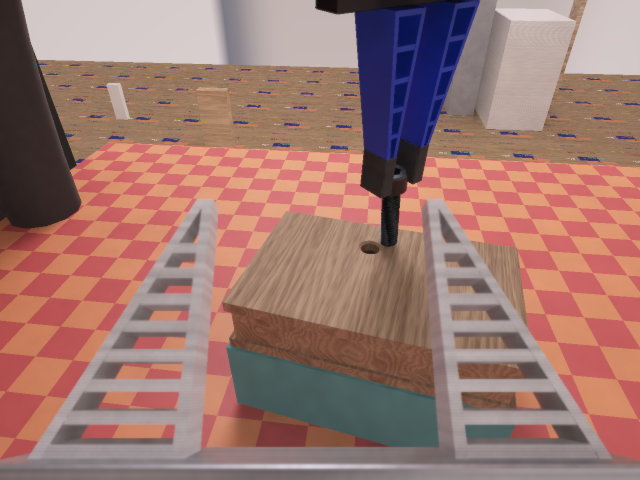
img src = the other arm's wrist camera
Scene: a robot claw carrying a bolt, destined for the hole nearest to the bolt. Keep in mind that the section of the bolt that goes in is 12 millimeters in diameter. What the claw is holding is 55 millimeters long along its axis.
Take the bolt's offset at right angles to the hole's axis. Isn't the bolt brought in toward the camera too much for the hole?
No

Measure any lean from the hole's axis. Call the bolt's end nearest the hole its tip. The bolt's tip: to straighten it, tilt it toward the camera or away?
Toward, by 5°.

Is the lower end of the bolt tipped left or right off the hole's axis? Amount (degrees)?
3° right

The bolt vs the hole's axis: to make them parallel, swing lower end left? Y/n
yes
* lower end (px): [388, 241]
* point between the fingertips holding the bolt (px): [391, 183]
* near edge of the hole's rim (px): [369, 252]
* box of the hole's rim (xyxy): [360, 241, 379, 252]
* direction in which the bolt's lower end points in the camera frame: [0.06, 0.77, 0.64]
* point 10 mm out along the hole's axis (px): [371, 235]
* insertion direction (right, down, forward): [0.00, 0.81, 0.58]
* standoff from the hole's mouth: 1.9 mm
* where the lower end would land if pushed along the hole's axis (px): [388, 243]
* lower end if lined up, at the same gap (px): [370, 245]
